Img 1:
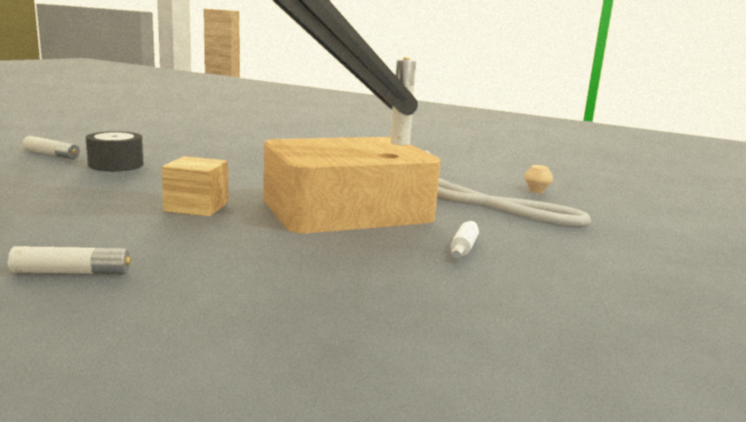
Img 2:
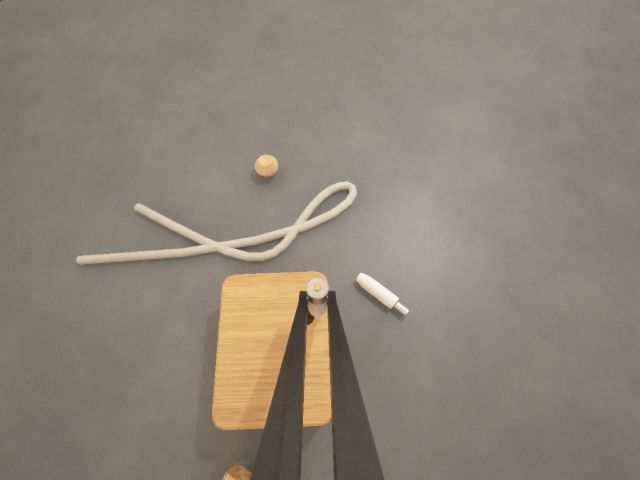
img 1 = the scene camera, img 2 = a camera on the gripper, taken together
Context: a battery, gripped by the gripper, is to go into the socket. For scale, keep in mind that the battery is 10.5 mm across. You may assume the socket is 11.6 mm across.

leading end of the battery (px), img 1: (399, 143)
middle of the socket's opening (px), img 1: (388, 155)
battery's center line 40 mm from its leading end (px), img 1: (405, 67)
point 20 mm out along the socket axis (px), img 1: (391, 119)
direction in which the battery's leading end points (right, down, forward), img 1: [-0.06, 0.95, 0.30]
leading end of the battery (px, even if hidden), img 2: (317, 308)
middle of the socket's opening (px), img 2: (305, 315)
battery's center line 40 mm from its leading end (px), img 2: (317, 289)
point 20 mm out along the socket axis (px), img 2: (303, 308)
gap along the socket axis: 0.84 cm
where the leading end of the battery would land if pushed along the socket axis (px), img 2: (317, 311)
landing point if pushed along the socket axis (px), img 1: (398, 158)
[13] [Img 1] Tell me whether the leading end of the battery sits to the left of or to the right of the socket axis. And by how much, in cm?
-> right, 0.57 cm
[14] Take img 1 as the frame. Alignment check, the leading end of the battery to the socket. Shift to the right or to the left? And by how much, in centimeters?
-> left, 0.57 cm
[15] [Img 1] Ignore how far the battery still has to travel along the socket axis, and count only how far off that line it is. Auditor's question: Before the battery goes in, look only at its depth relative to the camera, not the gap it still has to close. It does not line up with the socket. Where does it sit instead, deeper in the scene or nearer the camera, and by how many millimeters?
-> Nearer the camera, 5.7 mm
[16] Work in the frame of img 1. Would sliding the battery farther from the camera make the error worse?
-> No
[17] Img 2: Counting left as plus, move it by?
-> 7.5 mm
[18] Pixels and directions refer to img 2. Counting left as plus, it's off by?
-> -7.5 mm
